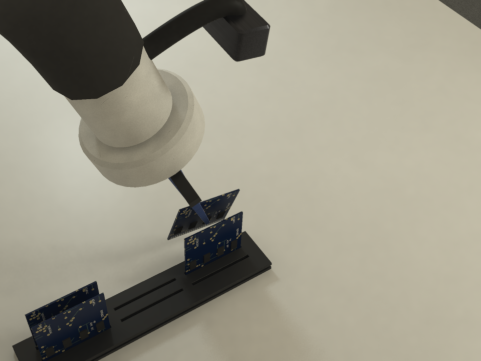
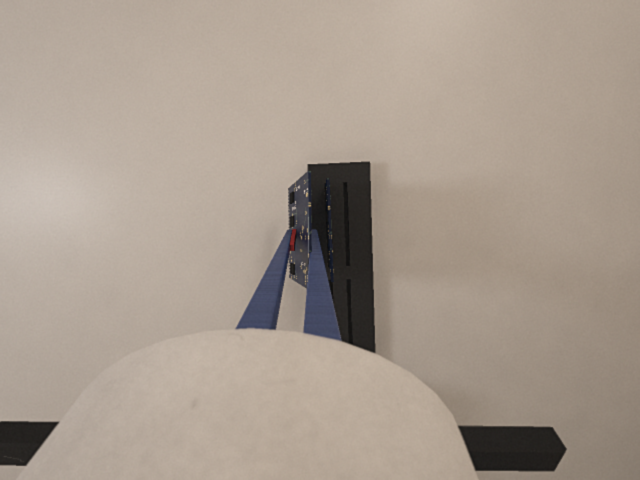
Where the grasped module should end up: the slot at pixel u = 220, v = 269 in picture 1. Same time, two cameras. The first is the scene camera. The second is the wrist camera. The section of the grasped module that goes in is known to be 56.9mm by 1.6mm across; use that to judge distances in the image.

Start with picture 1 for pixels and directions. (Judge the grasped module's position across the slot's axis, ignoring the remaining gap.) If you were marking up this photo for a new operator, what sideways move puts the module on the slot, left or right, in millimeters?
Right, 22.2 mm
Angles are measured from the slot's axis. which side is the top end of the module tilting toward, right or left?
right
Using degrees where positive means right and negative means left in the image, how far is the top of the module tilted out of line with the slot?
12.9°
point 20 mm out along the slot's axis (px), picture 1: [221, 255]
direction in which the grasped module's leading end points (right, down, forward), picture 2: [-0.27, 0.00, 0.96]
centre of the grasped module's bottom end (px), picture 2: [289, 232]
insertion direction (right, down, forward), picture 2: [0.01, -0.10, 0.99]
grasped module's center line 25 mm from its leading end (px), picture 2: [297, 232]
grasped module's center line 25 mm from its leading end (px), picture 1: [202, 216]
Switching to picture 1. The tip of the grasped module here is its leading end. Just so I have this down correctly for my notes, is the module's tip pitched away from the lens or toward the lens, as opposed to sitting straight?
Away
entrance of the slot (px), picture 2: [346, 224]
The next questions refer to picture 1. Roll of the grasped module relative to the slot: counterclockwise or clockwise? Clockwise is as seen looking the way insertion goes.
clockwise
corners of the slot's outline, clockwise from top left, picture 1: [191, 283], [247, 254], [248, 256], [193, 285]
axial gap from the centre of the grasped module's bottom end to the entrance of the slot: 17.7 mm
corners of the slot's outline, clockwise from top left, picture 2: [343, 182], [346, 182], [349, 265], [346, 266]
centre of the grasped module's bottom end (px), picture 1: [196, 229]
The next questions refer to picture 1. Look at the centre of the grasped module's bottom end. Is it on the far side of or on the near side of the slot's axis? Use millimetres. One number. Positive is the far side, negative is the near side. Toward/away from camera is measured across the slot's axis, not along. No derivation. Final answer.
30.7
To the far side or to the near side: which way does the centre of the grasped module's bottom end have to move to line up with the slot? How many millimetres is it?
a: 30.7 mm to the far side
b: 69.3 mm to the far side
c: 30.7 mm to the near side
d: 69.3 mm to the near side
c
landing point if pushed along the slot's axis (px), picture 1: [196, 241]
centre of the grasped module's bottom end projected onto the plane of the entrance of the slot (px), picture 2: [292, 230]
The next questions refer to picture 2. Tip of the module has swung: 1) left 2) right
1
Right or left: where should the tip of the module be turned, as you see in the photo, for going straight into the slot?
right
